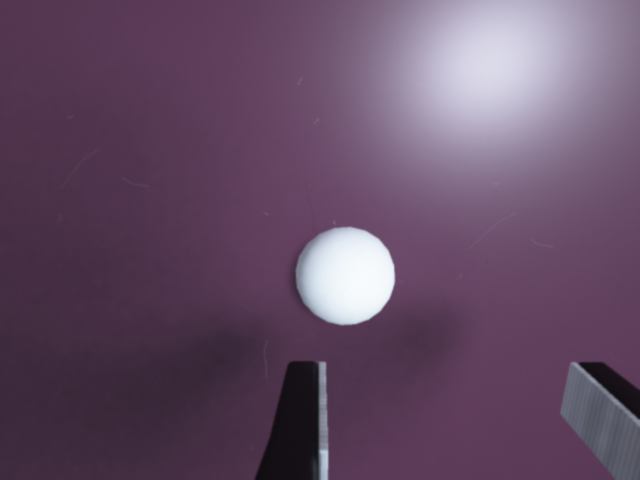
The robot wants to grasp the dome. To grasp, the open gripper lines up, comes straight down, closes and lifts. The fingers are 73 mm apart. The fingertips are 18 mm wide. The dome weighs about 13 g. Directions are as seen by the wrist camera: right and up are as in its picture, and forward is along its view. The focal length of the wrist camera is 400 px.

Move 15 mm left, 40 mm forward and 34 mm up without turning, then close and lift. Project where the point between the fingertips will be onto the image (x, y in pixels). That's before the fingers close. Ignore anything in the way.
[376, 268]

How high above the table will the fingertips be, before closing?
14 mm

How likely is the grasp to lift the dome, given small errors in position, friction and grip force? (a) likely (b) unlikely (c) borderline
c

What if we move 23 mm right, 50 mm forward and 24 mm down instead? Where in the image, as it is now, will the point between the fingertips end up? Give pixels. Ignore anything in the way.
[461, 401]

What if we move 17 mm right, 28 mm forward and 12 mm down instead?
[466, 392]
